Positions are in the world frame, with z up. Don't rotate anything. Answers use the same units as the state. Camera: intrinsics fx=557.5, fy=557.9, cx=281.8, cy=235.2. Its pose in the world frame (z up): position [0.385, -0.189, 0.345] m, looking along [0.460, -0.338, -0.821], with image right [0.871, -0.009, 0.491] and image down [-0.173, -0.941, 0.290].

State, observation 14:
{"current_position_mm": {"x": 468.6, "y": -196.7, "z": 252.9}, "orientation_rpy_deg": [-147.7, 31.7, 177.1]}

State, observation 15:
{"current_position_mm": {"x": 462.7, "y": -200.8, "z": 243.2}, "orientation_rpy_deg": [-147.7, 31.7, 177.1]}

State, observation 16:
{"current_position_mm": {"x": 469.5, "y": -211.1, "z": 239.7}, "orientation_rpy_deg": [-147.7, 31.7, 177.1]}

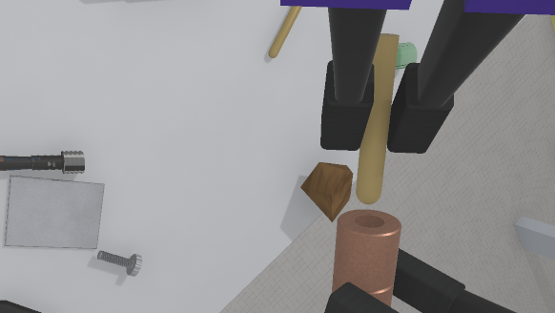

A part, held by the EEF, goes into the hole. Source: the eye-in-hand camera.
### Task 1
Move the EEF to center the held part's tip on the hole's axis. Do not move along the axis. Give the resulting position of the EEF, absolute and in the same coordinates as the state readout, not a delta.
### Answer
{"x": 472.7, "y": -210.8, "z": 237.4}
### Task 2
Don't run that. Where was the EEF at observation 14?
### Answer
{"x": 468.6, "y": -196.7, "z": 252.9}
